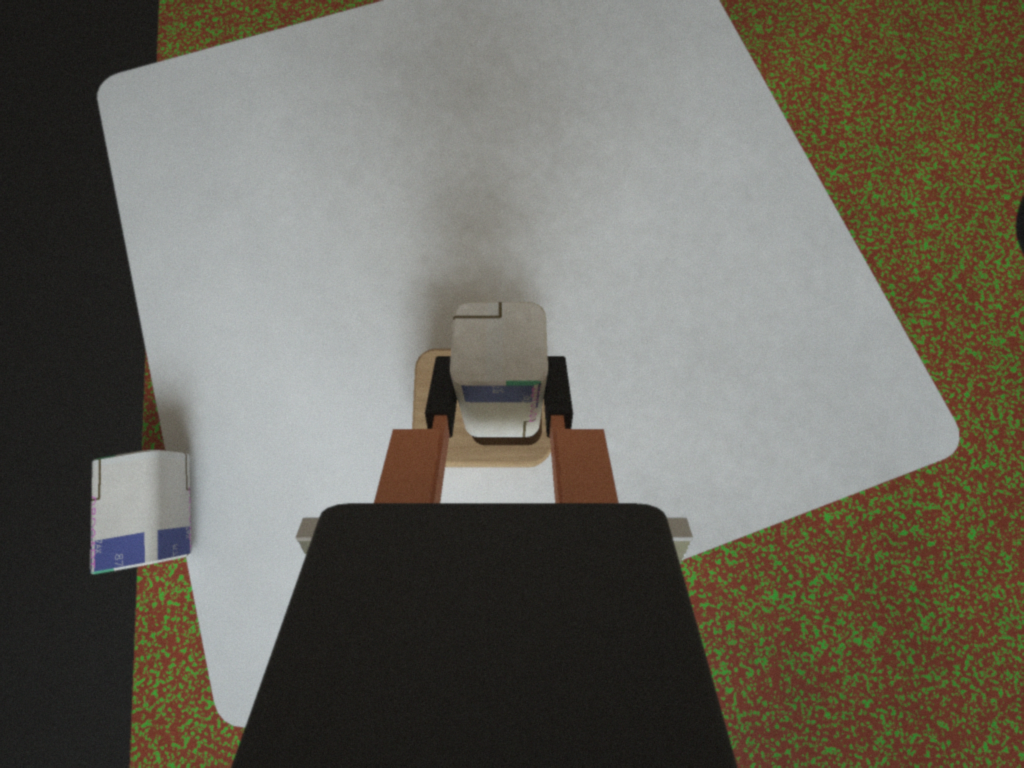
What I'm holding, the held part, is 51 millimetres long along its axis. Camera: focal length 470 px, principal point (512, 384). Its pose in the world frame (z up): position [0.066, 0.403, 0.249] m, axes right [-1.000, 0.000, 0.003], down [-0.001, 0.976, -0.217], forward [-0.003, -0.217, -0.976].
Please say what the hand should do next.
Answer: Tilt the held part's upper end 11.9° toward the bottom of the picture, pivoting on its leading end. Move the held part 1.4 mm right and 1.5 mm toward the top of the picture. Then slide it straight in.
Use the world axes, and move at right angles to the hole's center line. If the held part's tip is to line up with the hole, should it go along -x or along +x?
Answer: -x
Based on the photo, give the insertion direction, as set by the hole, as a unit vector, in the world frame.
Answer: [0.00, 0.00, -1.00]
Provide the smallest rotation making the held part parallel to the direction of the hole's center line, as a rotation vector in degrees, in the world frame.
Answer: [-12, 0, 0]
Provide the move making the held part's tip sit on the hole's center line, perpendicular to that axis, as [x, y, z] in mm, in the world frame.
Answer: [-1.4, -1.5, 0.0]
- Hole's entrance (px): (506, 410)
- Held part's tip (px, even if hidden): (502, 402)
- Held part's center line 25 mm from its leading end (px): (501, 376)
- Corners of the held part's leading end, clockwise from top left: (469, 372), (535, 372), (537, 435), (466, 435)
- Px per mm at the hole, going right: 2.1
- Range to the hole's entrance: 22.0 cm
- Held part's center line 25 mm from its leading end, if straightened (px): (501, 390)
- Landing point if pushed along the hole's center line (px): (503, 413)
